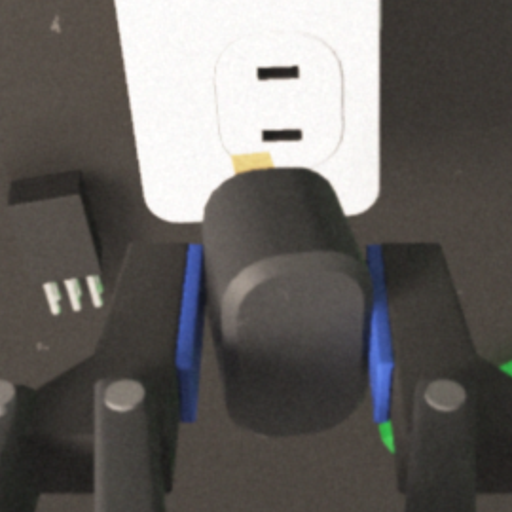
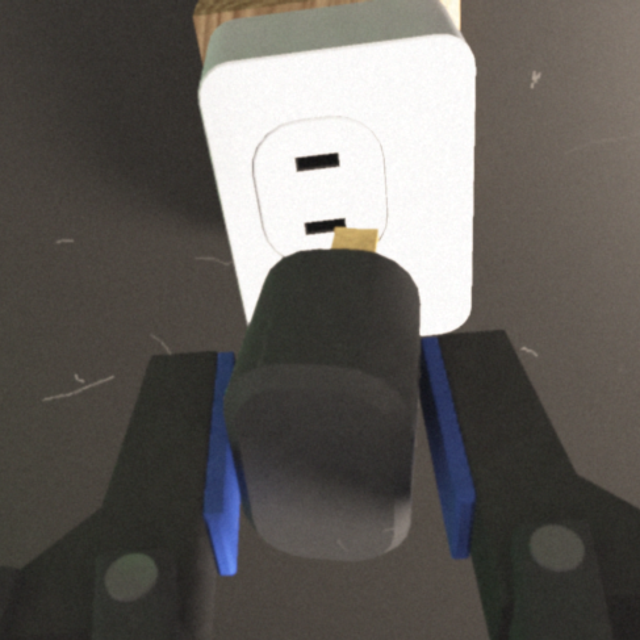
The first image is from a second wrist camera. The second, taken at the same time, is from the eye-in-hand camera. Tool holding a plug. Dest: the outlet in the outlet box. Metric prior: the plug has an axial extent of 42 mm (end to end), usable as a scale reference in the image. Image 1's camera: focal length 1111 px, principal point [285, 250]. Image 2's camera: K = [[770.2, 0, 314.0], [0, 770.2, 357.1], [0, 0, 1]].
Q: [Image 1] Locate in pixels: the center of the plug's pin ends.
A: [250, 188]

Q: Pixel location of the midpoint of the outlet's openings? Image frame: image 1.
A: [280, 104]

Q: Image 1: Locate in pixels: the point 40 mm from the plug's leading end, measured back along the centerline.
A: [298, 349]

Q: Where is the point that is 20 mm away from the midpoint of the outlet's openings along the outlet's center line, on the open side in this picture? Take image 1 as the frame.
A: [279, 164]

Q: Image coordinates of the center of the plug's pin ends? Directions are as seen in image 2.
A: [358, 267]

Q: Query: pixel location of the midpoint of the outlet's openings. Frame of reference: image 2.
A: [321, 195]

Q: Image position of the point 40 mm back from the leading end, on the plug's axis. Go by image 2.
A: [320, 472]

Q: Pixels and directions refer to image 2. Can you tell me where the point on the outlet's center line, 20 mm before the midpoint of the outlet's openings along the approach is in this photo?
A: [326, 257]

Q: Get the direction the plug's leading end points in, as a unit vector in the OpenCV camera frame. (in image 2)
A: [0.15, -0.66, 0.74]

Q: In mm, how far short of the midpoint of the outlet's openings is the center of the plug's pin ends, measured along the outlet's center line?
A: 25.3 mm

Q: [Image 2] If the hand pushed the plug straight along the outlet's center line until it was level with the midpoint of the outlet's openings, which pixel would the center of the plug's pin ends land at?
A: [347, 186]

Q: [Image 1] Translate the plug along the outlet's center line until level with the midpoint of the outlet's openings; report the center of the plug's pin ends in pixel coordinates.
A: [254, 111]

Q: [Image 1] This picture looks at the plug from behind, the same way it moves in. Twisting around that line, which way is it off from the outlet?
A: Clockwise.

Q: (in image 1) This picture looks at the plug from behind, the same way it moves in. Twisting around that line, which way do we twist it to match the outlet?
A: Counterclockwise.

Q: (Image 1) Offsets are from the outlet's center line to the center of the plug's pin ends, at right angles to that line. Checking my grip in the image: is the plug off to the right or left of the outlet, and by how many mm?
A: Left, 4.6 mm

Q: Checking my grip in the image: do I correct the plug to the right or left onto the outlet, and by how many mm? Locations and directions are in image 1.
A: Right, 4.6 mm

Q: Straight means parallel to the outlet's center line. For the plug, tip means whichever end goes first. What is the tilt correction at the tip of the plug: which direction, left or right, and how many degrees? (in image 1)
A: Right, 10°

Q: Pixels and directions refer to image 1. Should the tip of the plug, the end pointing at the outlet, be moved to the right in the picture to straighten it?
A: Yes

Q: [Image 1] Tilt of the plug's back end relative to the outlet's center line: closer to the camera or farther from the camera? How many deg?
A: closer, 1°

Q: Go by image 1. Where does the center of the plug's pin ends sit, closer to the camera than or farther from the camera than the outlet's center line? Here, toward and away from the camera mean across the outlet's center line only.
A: farther

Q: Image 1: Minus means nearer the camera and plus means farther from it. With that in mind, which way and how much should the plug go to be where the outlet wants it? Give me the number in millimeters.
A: -1.5 mm
